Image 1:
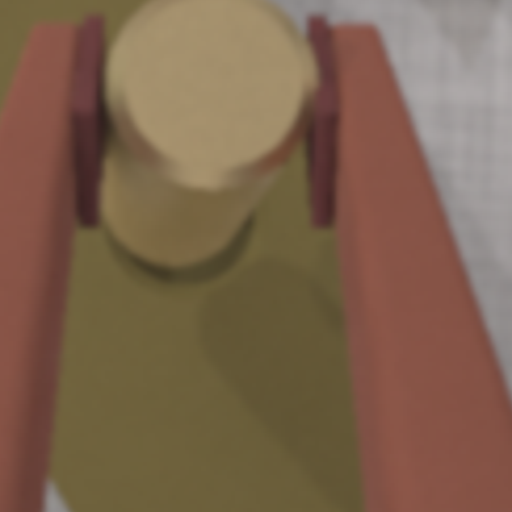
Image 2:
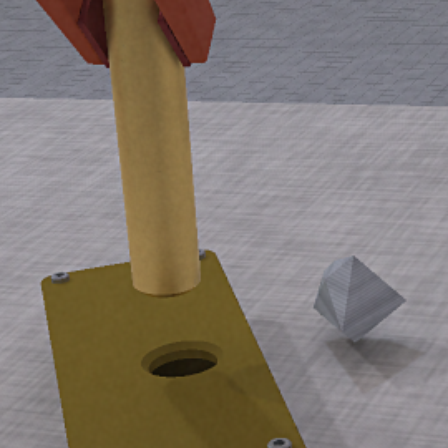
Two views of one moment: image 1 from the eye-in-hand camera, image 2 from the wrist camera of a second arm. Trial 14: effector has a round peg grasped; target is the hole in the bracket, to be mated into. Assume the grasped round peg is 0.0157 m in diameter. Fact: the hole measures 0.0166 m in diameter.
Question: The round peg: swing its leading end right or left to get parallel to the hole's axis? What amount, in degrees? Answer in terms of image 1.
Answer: right, 3.5 deg

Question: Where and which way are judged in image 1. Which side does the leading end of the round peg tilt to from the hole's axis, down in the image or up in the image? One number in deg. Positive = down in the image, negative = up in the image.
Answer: -0.3
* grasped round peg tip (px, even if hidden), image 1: [173, 196]
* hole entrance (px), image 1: [185, 216]
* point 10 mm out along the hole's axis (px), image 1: [184, 205]
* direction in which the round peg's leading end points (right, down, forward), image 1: [-0.06, 0.19, 0.98]
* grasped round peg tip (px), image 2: [167, 285]
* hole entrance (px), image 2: [182, 358]
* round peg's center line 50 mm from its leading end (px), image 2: [146, 62]
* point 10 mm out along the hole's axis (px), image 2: [176, 319]
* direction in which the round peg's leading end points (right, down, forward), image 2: [0.04, 0.81, 0.59]
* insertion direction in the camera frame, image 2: [0.10, 0.82, 0.57]
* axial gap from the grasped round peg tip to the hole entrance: 18.3 mm
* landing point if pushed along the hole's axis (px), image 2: [178, 358]
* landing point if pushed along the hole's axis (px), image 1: [176, 216]

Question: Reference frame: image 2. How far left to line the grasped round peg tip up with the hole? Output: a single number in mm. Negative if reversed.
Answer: -1.0

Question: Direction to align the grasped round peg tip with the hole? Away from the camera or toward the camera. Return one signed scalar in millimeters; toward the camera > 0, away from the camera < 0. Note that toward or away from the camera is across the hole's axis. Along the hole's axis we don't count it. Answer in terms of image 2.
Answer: 0.5
